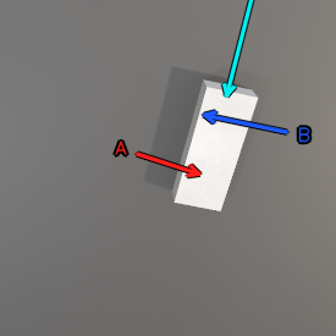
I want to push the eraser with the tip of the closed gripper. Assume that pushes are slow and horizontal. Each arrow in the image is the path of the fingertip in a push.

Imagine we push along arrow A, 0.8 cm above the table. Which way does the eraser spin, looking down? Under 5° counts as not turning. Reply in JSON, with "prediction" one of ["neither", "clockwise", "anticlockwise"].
{"prediction": "anticlockwise"}
